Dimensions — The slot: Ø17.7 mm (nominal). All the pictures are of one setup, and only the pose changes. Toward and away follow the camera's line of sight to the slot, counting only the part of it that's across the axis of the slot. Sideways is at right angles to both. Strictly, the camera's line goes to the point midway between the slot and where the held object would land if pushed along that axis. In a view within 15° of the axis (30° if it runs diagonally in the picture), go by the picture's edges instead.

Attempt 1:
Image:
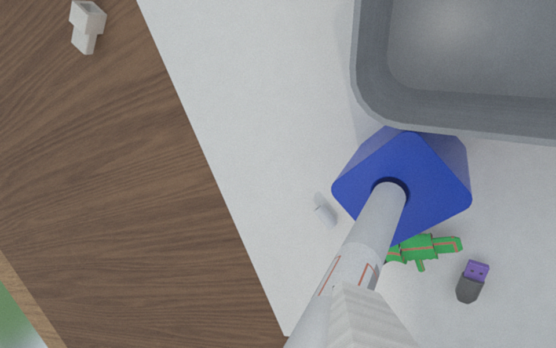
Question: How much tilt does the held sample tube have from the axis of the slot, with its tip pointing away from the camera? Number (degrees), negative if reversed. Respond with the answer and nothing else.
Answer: 1

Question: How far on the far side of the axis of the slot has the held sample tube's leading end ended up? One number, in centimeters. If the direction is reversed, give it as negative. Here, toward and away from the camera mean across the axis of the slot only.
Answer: 0.0

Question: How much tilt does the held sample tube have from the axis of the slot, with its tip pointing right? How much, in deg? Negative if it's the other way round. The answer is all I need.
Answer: 2
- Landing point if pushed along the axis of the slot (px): (389, 194)
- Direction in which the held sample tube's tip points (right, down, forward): [0.46, -0.37, 0.81]

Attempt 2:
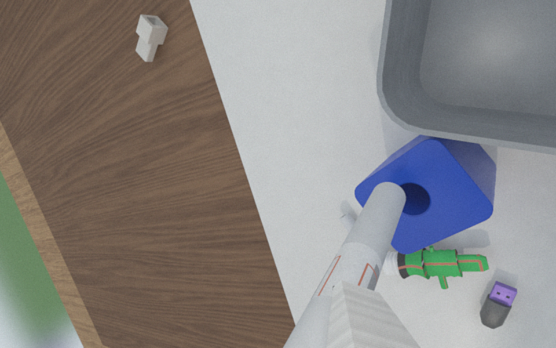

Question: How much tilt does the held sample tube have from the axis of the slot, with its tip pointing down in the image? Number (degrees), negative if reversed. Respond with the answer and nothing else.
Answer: -3

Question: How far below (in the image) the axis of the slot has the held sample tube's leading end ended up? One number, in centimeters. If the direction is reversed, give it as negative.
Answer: -0.5

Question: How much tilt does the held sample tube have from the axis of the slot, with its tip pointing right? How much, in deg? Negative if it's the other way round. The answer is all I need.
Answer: -5
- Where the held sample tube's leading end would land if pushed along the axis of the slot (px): (395, 187)
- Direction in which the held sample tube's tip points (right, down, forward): [0.46, -0.37, 0.81]

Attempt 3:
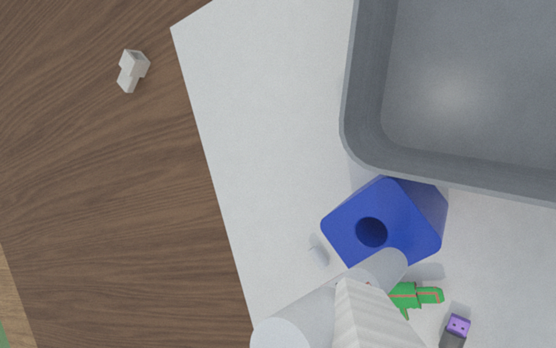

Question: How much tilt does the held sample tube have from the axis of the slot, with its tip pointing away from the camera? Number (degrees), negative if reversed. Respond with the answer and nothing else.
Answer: 13

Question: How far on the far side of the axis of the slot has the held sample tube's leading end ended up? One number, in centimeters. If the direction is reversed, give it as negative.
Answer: 0.2

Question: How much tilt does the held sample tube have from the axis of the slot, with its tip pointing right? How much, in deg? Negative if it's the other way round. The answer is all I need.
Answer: 8
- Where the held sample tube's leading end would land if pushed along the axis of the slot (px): (396, 252)
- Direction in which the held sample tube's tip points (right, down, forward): [0.51, 0.06, 0.86]

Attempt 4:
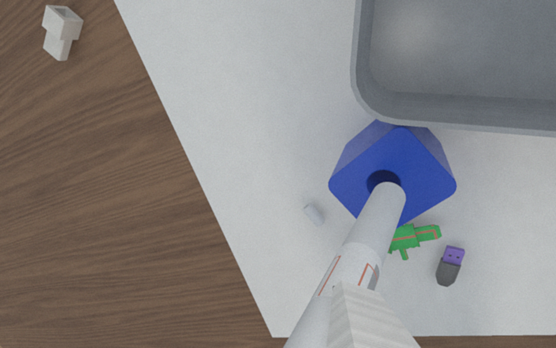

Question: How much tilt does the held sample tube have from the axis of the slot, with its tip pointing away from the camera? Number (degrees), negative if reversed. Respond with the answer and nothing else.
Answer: 0

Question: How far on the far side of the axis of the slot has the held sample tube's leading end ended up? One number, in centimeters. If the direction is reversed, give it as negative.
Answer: -0.2

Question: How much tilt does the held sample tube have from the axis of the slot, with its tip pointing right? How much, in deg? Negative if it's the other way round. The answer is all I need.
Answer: 9
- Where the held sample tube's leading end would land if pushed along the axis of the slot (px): (389, 182)
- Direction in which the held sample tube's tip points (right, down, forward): [0.46, -0.37, 0.81]

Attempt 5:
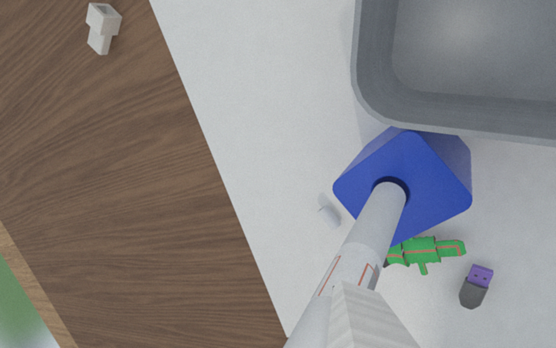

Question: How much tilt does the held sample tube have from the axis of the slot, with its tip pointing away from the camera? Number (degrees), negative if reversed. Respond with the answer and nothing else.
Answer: 0

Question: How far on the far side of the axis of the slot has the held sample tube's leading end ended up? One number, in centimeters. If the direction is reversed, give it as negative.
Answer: 0.0

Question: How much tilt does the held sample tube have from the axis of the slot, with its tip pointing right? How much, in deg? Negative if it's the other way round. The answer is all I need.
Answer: 0
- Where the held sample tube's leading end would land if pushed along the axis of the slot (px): (390, 193)
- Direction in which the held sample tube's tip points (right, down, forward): [0.46, -0.37, 0.81]

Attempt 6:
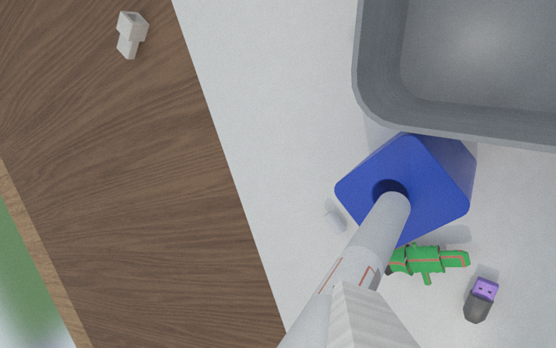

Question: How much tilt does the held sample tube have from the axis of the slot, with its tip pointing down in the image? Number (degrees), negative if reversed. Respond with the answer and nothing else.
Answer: 1

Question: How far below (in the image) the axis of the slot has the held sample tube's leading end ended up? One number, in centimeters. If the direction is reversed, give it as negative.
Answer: 0.2

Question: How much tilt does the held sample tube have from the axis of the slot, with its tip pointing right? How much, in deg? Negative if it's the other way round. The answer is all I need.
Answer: -2
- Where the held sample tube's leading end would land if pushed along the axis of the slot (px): (396, 201)
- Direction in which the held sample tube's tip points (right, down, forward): [0.50, -0.31, 0.81]

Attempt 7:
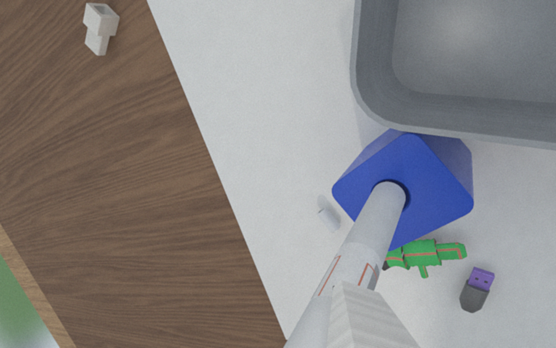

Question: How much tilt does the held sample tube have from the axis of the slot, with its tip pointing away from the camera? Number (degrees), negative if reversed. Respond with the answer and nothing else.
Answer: 0

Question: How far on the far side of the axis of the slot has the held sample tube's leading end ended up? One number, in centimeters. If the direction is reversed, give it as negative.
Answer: 0.0

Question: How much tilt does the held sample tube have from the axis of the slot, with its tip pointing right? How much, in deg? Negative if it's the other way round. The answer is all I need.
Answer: 0
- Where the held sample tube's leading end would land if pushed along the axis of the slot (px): (388, 195)
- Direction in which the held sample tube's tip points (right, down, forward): [0.46, -0.37, 0.81]

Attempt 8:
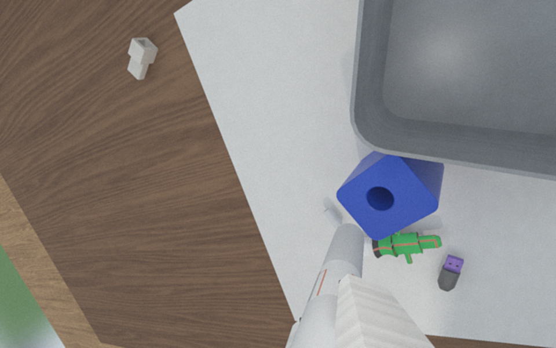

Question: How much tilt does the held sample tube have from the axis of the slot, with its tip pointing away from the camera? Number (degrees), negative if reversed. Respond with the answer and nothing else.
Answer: 20

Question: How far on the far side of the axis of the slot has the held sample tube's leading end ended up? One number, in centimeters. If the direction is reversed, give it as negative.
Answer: -0.1

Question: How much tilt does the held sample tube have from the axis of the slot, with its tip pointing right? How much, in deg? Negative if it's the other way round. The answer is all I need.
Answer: -5
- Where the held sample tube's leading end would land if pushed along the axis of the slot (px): (373, 194)
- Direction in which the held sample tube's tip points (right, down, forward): [0.27, -0.10, 0.96]
